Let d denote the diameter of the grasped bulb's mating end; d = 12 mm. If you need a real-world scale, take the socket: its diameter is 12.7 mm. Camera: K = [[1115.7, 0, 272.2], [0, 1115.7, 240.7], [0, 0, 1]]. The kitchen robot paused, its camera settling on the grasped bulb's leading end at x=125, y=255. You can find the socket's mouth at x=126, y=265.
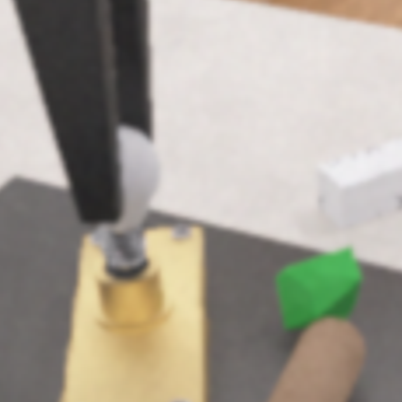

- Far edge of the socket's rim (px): x=124, y=251
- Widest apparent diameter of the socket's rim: 48 px
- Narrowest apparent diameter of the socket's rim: 27 px
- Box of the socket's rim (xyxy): [102, 251, 150, 279]
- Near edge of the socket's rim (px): x=128, y=279
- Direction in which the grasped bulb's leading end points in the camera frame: [0.00, 0.82, 0.57]
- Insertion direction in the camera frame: [0.06, 0.82, 0.57]
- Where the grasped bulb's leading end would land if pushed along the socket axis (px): x=126, y=264
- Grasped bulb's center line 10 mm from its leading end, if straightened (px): x=119, y=223
